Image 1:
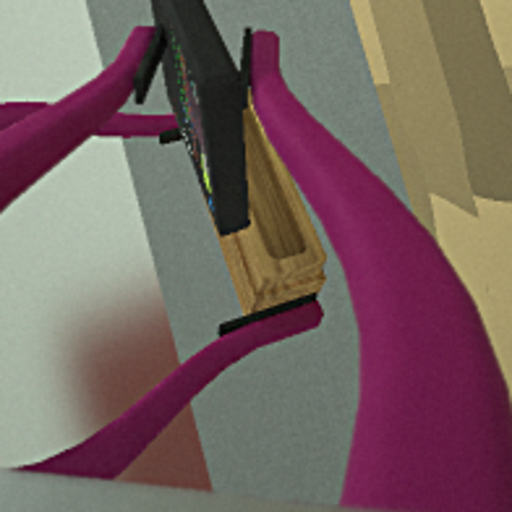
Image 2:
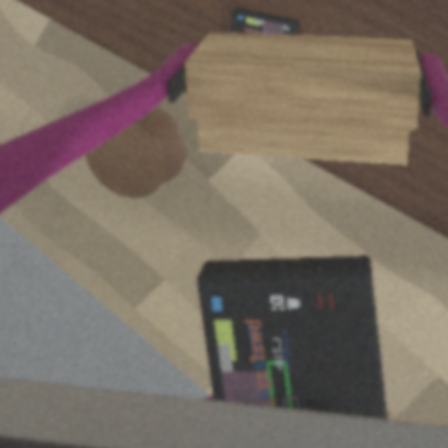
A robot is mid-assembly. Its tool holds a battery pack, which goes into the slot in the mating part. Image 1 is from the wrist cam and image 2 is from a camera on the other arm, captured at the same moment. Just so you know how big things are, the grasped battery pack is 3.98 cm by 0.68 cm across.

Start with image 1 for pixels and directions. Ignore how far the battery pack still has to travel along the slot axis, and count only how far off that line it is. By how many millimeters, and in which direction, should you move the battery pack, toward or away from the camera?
12 mm away from the camera

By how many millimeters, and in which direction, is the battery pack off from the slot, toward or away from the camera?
12 mm toward the camera

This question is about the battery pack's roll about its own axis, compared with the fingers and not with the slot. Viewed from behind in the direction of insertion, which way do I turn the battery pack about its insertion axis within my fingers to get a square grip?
Clockwise

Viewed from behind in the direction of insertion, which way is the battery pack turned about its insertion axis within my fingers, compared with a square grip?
Anticlockwise

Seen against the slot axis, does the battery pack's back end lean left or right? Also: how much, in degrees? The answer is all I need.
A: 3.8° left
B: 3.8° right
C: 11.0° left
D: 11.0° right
C

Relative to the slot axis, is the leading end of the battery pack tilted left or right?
Right

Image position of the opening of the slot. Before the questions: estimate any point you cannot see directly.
[257, 172]

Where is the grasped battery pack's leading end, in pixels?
[204, 155]

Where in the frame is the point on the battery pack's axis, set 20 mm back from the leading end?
[197, 97]

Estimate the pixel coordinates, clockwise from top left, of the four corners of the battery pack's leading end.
[171, 96], [189, 90], [245, 226], [223, 234]

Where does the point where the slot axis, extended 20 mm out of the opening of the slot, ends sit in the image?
[270, 129]

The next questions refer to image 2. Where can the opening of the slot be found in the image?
[304, 139]

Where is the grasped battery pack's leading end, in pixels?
[283, 264]

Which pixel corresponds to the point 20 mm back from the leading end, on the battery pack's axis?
[293, 345]

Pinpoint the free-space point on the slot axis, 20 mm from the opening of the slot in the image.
[304, 208]

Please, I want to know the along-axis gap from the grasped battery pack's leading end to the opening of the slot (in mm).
21

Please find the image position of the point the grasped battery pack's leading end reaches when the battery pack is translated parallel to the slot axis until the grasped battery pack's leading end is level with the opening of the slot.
[282, 182]

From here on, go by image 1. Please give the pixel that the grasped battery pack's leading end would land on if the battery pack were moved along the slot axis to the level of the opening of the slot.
[196, 200]

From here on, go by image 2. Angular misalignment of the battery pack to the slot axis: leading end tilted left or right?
Left

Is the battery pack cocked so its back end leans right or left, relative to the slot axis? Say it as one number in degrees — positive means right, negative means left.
6.4

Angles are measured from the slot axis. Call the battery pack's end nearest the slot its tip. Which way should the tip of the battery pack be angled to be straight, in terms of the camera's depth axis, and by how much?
Toward the camera, 9.1°

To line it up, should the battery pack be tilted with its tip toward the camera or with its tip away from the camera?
Tilt it 9.1° with its tip toward the camera.
